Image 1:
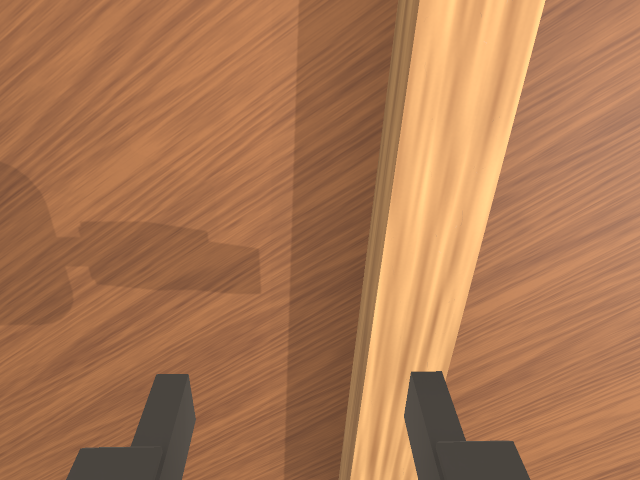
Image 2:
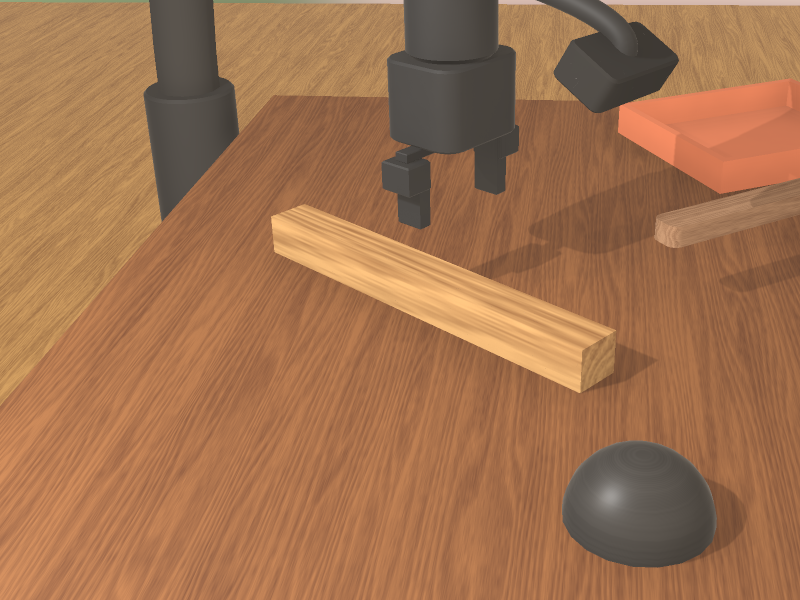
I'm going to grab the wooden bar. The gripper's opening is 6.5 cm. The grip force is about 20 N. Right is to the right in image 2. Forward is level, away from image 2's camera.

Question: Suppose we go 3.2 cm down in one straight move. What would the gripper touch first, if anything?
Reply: The wooden bar
